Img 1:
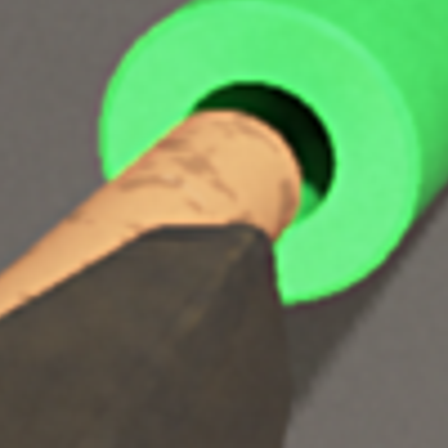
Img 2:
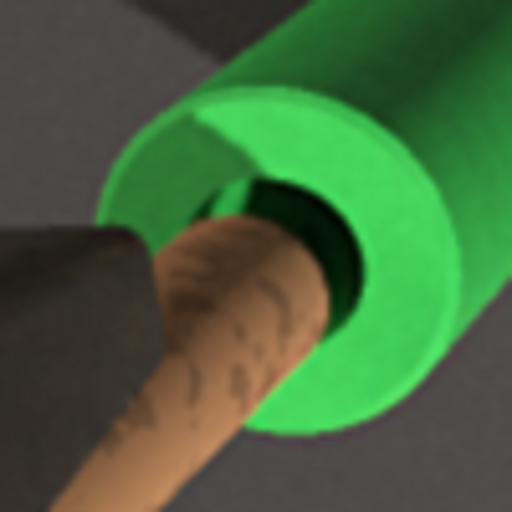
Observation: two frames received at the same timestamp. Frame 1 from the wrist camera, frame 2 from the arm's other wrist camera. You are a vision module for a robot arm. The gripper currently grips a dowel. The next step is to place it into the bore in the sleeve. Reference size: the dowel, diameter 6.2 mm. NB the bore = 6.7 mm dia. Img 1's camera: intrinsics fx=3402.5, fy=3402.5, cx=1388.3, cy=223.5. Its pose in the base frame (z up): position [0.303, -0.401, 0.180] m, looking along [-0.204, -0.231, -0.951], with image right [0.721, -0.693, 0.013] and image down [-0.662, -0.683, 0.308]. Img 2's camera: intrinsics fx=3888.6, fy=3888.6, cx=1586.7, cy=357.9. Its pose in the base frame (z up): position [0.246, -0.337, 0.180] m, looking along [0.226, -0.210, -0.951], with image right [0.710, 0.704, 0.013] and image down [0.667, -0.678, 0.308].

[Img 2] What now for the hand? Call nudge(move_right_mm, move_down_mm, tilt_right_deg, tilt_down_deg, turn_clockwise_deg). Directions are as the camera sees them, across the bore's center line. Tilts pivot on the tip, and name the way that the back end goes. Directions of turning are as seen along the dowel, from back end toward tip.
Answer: nudge(-0.1, 0.0, 0, 0, 0)
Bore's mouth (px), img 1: [257, 156]
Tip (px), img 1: [225, 183]
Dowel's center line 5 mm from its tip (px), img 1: [186, 220]
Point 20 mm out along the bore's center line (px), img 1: [91, 313]
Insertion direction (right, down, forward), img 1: [-0.01, -0.31, 0.95]
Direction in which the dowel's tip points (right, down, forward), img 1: [-0.01, -0.31, 0.95]
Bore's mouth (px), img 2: [274, 264]
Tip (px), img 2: [241, 298]
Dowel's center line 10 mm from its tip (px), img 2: [147, 386]
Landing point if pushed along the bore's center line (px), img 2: [277, 264]
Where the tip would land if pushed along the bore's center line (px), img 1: [256, 153]
